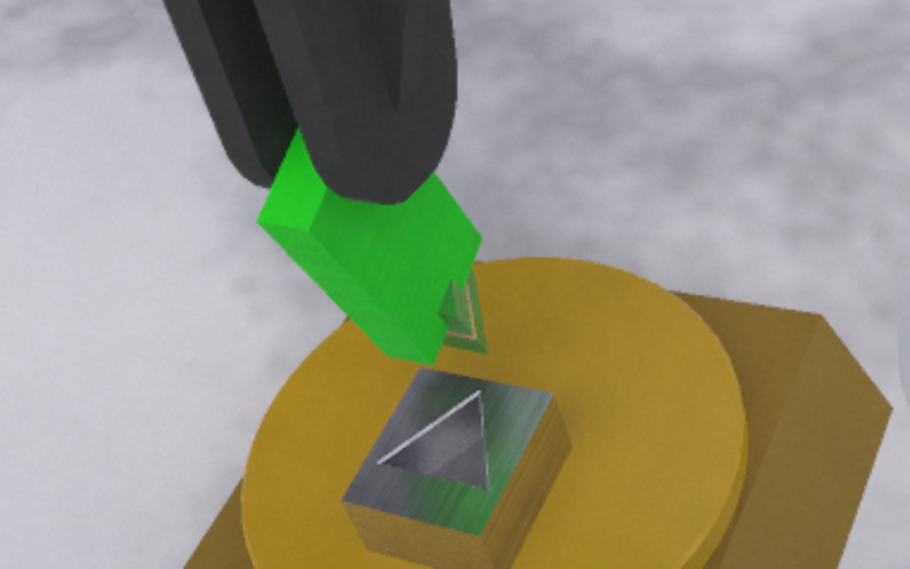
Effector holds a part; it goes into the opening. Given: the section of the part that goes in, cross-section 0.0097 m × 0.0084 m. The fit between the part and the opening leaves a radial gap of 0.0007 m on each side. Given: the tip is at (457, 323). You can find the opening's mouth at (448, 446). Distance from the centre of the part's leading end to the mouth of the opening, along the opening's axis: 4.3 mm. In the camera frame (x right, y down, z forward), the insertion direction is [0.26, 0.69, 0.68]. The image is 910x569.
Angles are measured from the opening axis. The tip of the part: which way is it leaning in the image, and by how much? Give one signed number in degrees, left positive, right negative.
-11°
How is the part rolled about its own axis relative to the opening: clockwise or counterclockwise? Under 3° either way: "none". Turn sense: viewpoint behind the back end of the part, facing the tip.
none
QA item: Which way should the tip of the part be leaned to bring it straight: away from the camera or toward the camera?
The tip should be leaned 13° toward the camera.
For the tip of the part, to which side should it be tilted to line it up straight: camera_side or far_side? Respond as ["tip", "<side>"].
["tip", "camera_side"]
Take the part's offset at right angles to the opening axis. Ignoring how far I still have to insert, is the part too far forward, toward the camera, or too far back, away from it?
It's too far back.
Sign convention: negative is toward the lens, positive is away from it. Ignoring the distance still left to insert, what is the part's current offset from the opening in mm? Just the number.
11.1
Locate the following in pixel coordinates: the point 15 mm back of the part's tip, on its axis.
(398, 253)
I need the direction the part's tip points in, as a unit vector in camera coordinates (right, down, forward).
[0.36, 0.45, 0.82]
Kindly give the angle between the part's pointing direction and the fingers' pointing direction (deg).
28°
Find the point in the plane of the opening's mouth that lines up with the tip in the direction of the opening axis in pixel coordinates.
(468, 350)
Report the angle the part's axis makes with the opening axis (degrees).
17°
